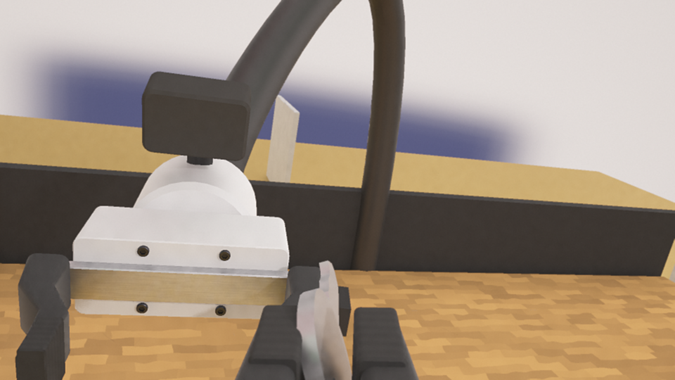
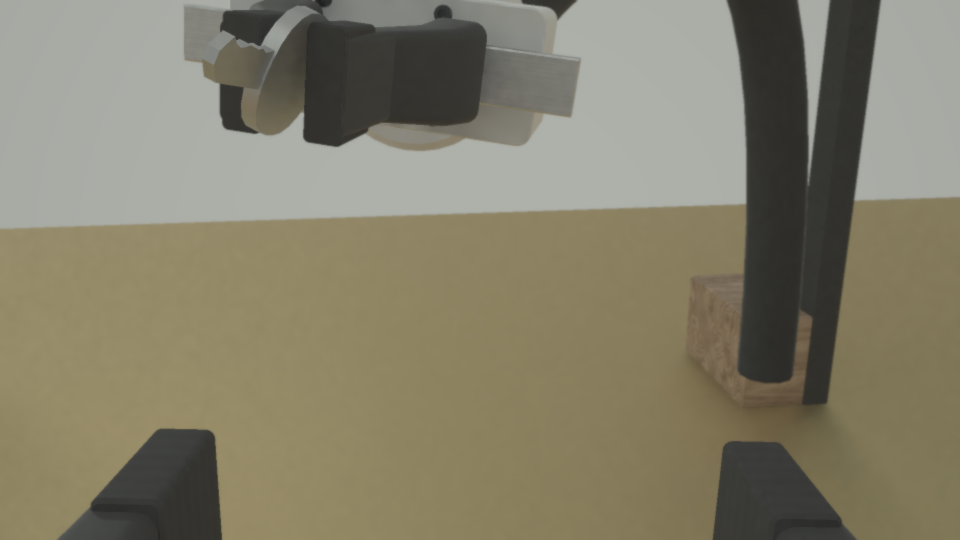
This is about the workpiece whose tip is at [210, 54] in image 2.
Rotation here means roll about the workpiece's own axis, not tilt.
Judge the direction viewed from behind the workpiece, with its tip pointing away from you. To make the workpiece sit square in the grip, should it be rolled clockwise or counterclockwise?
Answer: clockwise
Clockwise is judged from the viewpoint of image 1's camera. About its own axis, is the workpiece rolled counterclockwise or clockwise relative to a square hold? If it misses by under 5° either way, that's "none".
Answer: counterclockwise
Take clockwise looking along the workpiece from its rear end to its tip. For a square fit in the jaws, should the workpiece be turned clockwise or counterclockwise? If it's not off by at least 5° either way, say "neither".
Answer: clockwise
